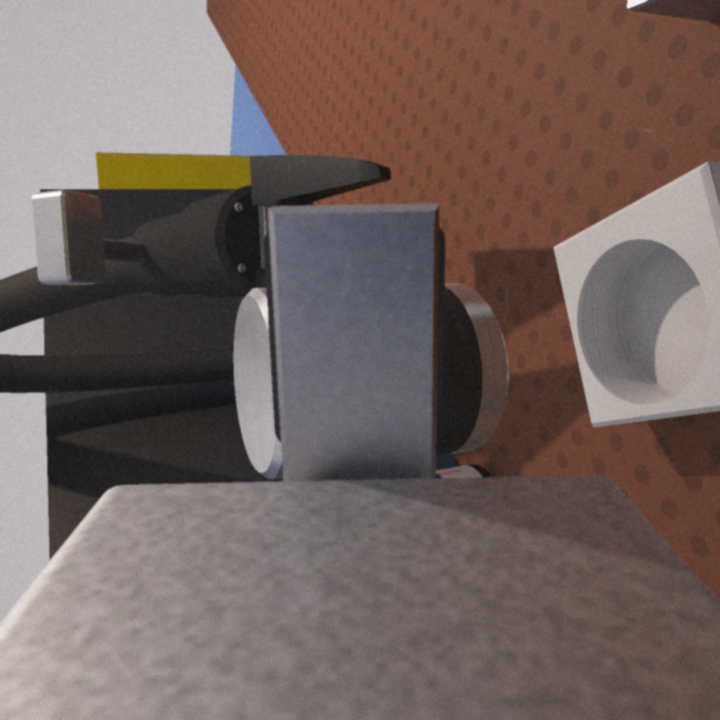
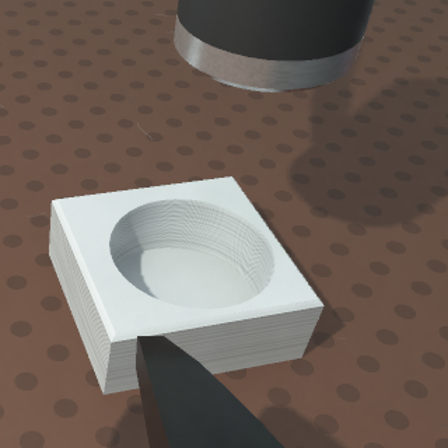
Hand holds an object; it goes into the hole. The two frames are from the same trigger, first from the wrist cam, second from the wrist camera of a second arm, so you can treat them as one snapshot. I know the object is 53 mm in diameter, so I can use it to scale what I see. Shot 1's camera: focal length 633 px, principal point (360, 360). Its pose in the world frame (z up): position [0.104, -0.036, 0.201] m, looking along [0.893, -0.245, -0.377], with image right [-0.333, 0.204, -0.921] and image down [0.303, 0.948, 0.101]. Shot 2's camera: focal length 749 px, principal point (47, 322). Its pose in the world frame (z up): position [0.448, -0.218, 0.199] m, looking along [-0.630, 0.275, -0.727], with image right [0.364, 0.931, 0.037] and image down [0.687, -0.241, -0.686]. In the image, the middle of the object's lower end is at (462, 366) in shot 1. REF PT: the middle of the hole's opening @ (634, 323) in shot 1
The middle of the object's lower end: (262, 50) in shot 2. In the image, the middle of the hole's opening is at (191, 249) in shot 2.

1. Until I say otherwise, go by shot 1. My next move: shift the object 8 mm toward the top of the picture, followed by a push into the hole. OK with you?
Yes. It's already straight, so go ahead.
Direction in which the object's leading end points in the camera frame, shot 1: [0.92, -0.07, 0.39]
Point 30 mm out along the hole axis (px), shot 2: (207, 183)
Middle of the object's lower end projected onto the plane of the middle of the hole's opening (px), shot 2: (211, 245)
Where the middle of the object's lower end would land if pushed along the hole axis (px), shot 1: (642, 344)
